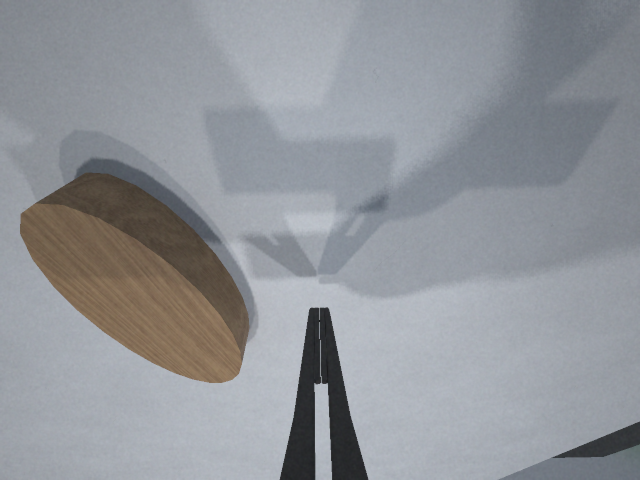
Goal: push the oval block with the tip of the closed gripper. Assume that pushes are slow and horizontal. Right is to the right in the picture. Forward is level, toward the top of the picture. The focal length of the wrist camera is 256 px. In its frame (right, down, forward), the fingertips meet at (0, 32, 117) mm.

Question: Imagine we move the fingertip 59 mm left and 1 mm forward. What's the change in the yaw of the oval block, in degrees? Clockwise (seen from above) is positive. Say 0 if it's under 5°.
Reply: 0

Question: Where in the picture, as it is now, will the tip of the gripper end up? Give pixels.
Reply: (188, 311)

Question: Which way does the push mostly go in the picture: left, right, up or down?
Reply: left

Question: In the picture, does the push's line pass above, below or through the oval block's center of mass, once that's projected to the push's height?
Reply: Through it

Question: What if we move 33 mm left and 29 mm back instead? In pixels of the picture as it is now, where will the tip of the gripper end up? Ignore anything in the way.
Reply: (255, 345)

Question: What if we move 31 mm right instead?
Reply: (386, 308)
